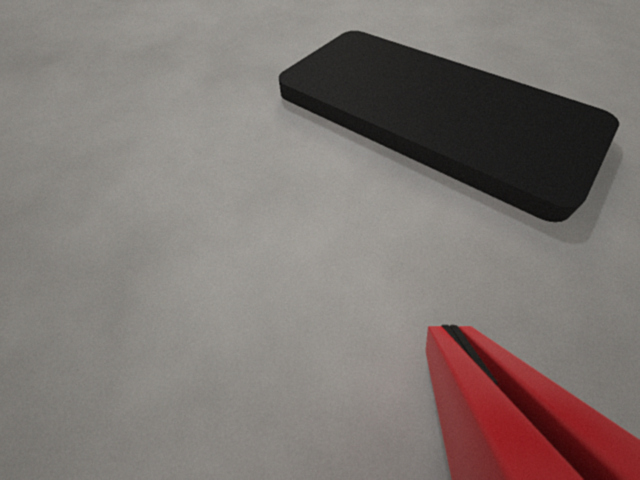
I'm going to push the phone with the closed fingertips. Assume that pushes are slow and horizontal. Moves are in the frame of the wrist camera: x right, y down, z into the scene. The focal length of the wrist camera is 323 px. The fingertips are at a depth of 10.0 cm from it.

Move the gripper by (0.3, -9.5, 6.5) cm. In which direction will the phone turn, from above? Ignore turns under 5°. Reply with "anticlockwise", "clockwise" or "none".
clockwise
